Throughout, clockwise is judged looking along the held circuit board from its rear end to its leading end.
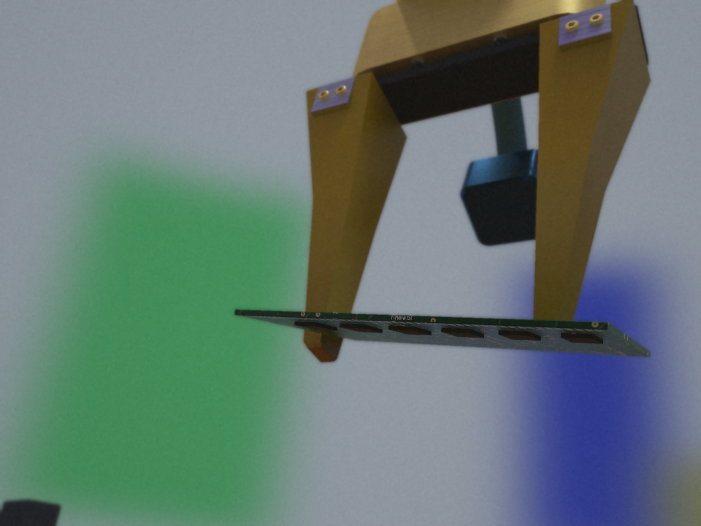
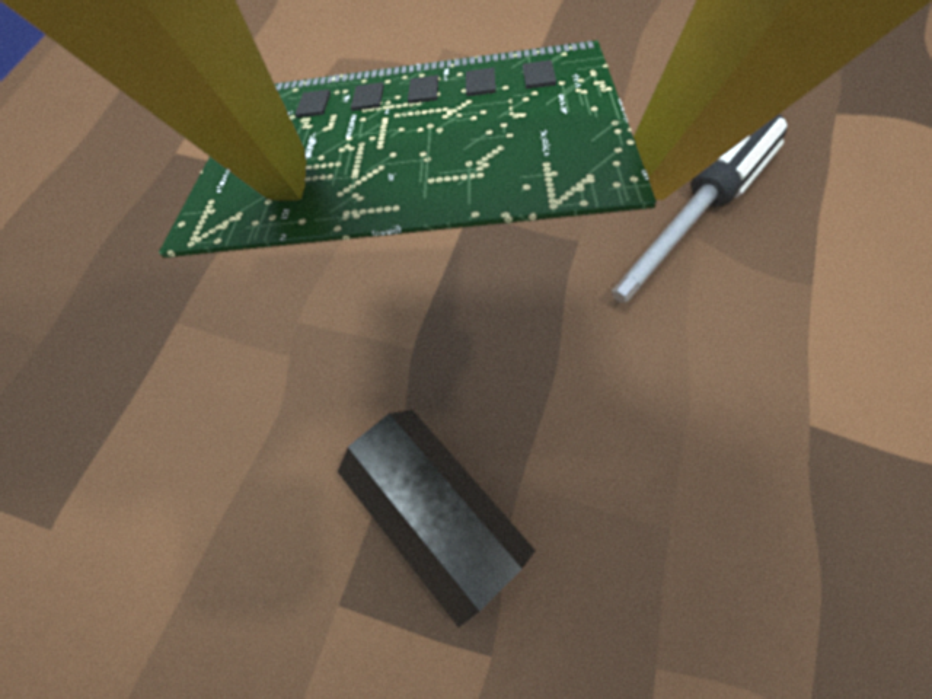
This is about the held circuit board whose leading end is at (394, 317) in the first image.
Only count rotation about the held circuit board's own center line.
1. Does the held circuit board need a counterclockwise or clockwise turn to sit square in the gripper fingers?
clockwise
